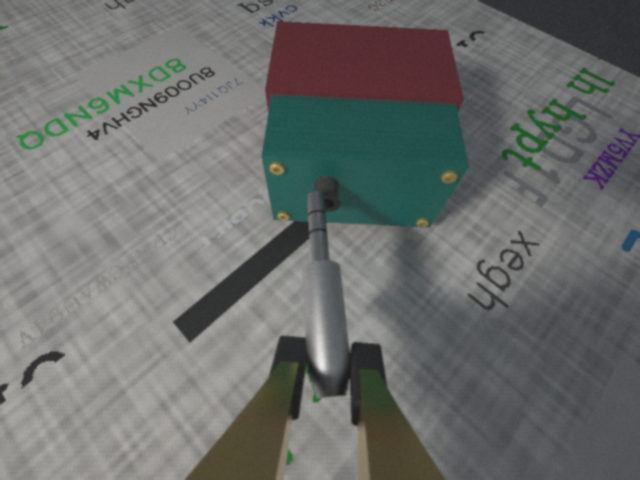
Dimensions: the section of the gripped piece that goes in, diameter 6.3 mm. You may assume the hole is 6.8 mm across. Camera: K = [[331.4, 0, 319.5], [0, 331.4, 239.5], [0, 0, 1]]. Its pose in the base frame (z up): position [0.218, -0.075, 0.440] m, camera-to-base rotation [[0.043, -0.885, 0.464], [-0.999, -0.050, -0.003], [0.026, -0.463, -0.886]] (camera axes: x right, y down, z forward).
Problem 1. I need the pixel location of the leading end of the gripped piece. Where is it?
[315, 193]
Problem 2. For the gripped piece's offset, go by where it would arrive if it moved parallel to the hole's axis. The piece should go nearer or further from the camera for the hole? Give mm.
Further, 6.8 mm.
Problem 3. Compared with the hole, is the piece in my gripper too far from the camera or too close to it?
It's too close to the camera.
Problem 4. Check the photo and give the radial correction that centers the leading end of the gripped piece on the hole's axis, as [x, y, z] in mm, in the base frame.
[0.0, -4.2, -6.8]
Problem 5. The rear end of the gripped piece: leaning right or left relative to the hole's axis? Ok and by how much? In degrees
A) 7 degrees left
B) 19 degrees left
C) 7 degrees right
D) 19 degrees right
C
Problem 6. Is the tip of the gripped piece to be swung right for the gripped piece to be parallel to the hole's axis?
yes
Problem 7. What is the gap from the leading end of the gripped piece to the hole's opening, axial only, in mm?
0.4 mm
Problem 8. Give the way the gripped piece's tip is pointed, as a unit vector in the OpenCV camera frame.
[-0.07, -0.89, 0.45]
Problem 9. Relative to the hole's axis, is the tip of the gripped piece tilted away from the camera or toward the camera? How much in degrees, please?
toward, 1 degree
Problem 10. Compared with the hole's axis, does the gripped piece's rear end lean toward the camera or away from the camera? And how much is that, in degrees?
away, 1 degree
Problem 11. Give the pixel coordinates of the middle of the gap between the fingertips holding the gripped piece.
[329, 349]
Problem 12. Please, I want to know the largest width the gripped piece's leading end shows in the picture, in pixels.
12 px
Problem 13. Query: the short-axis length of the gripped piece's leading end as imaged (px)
7 px
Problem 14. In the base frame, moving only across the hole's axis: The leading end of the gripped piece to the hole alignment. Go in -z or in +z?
-z
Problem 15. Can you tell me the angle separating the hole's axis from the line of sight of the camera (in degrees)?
56 degrees
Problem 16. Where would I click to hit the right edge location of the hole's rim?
[334, 204]
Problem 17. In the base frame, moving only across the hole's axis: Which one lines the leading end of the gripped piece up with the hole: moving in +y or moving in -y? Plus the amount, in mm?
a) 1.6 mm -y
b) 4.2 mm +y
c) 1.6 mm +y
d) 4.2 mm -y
d
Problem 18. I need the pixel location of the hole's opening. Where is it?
[325, 203]
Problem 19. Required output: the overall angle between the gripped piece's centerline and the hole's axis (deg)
7 degrees
